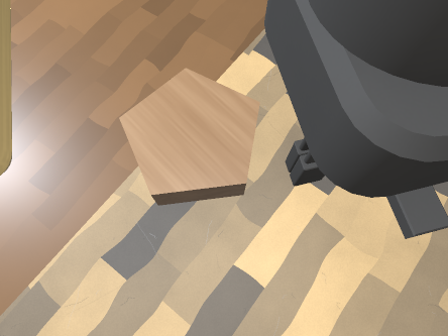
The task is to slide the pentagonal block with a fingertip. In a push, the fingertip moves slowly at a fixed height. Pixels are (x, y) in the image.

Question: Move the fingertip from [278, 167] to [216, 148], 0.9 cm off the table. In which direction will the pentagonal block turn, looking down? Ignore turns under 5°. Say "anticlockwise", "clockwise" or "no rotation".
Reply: no rotation
